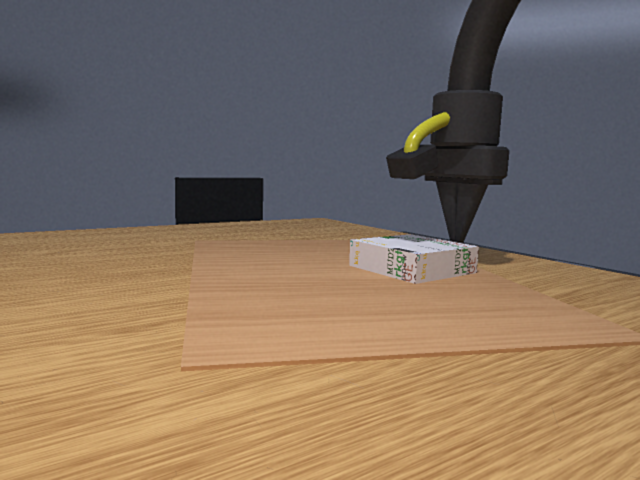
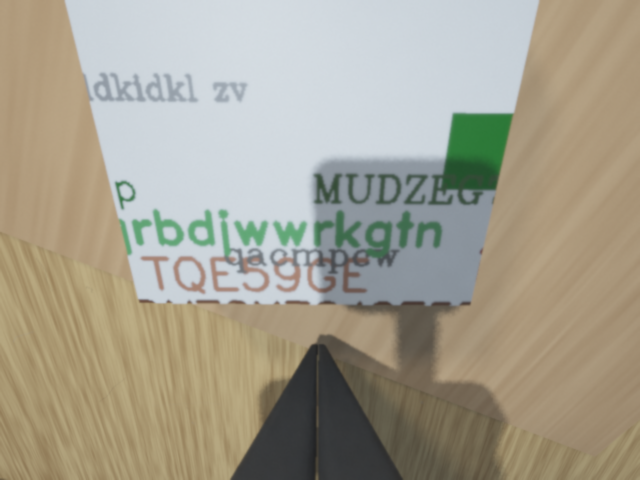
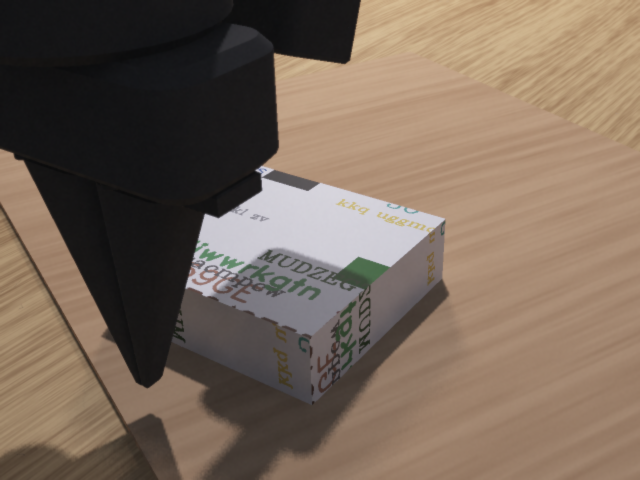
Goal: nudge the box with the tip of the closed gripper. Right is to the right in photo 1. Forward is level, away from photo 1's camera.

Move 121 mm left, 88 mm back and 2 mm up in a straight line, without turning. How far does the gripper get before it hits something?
About 25 mm
